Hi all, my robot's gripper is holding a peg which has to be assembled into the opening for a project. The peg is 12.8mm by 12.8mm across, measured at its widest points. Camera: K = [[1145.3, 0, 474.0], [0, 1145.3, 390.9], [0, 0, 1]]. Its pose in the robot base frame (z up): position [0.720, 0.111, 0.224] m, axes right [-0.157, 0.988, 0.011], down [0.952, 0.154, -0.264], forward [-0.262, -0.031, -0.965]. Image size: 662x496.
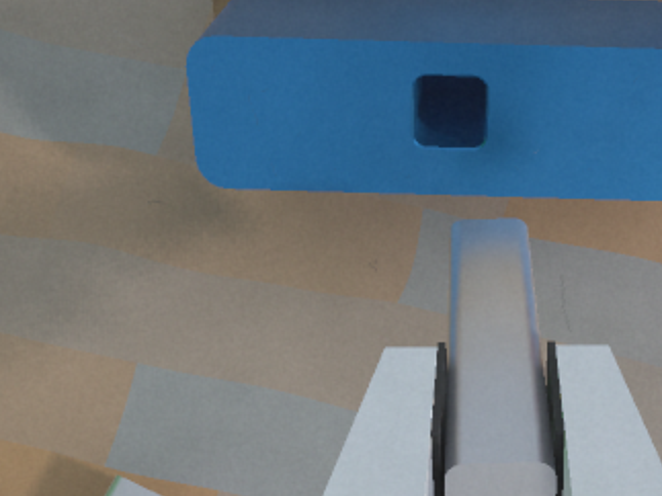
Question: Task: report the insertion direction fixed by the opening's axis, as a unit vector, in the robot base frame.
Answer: [-0.72, -0.10, -0.69]

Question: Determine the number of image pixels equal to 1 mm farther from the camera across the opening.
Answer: 5.5

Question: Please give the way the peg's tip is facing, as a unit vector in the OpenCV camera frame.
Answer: [-0.01, -0.55, 0.84]

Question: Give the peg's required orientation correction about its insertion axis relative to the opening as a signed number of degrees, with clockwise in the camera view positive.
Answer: 3°

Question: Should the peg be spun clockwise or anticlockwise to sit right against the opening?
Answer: clockwise

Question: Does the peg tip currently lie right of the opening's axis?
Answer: Yes

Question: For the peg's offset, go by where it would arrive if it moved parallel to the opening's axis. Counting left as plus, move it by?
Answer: 7.8 mm

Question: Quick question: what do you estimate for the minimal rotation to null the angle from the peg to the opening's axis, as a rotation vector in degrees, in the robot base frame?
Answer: [1, -2, -1]

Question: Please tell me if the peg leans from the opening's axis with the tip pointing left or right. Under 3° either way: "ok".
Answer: ok

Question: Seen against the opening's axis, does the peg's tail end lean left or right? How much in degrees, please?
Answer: 1° right

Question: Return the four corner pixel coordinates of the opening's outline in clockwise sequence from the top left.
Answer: x=413, y=75, x=487, y=77, x=484, y=149, x=413, y=147

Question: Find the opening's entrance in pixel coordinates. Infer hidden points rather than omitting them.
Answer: x=449, y=113

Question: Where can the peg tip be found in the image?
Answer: x=489, y=254

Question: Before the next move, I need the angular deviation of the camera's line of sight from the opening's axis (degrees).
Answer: 18

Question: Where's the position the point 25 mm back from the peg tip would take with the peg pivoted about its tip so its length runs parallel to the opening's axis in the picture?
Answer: x=489, y=326

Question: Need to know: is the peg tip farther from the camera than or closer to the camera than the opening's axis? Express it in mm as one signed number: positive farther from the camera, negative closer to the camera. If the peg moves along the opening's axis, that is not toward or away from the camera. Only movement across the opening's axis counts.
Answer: 14.5

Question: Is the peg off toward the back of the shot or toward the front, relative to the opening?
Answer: Toward the back

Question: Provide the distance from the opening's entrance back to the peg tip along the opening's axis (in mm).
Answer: 28.3

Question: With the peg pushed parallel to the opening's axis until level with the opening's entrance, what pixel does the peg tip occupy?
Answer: x=489, y=191

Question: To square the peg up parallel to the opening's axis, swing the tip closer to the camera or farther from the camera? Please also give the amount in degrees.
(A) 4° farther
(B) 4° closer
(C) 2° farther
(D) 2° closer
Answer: C
